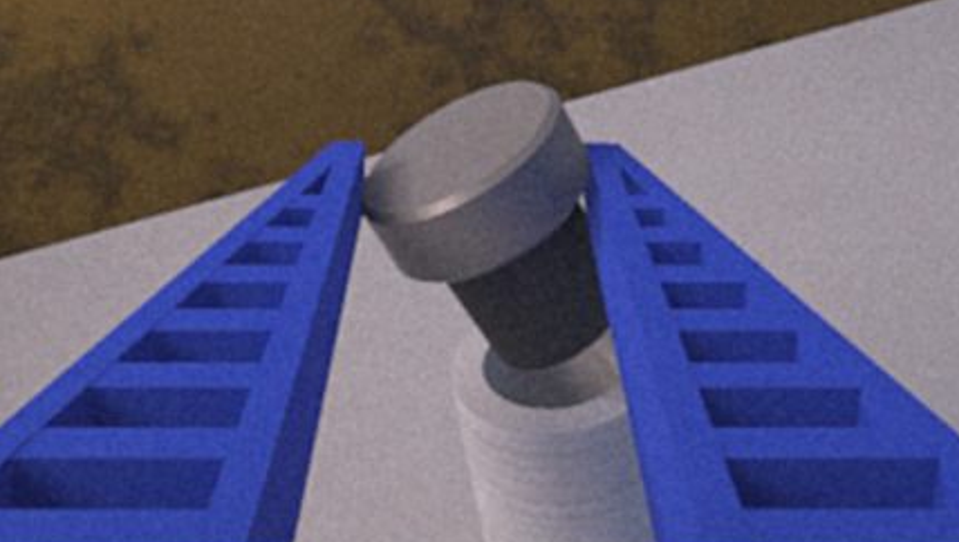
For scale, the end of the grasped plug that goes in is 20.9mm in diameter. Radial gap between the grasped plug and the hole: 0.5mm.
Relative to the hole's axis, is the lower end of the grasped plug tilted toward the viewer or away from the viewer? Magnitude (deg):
away, 1 degree
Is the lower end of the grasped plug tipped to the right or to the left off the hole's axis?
right
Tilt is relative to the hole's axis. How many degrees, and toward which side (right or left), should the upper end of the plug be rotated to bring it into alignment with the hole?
19° to the right
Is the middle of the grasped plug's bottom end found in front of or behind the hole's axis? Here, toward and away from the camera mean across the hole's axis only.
in front
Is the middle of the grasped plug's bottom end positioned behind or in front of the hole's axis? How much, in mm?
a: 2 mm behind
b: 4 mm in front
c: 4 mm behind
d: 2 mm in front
b
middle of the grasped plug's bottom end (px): [557, 315]
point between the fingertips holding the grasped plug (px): [474, 170]
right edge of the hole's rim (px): [632, 345]
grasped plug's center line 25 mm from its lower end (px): [471, 171]
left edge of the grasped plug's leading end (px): [494, 345]
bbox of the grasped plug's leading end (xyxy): [494, 266, 622, 370]
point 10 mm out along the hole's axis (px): [546, 296]
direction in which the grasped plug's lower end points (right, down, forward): [0.47, 0.84, 0.28]
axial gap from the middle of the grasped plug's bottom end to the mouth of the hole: 9 mm
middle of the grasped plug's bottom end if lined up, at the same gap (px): [547, 301]
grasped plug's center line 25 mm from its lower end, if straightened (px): [530, 151]
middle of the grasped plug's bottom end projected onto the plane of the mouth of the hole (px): [566, 371]
